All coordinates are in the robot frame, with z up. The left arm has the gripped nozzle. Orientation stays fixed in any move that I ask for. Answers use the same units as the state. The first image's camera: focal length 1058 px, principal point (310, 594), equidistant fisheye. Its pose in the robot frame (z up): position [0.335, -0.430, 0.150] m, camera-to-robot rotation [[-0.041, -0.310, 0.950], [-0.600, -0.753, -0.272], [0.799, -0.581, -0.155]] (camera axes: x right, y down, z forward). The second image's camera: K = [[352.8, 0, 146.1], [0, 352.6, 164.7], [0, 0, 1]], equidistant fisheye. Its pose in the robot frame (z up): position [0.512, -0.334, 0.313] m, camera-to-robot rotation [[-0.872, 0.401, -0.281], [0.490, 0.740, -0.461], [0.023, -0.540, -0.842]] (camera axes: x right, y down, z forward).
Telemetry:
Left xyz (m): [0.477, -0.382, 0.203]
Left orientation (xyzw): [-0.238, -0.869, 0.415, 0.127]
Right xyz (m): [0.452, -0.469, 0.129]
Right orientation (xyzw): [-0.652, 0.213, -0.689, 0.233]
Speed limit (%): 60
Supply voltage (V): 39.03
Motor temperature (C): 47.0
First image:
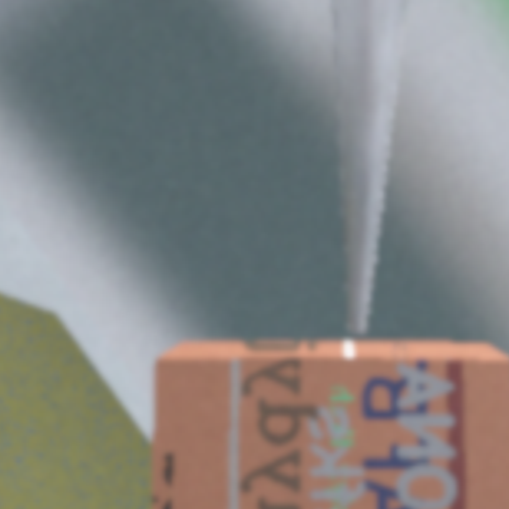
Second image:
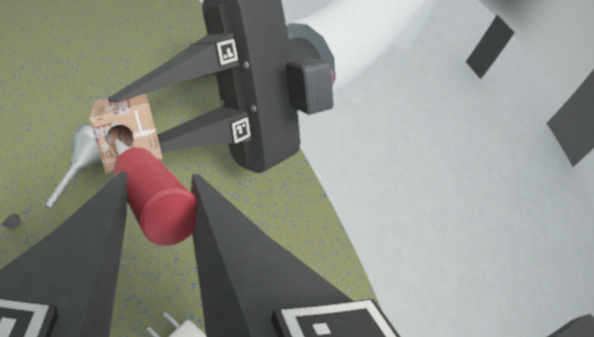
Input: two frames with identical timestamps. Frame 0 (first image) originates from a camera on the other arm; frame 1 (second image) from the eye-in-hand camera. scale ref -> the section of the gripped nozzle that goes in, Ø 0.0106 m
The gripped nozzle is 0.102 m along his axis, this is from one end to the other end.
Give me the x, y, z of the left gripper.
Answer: [0.477, -0.382, 0.203]
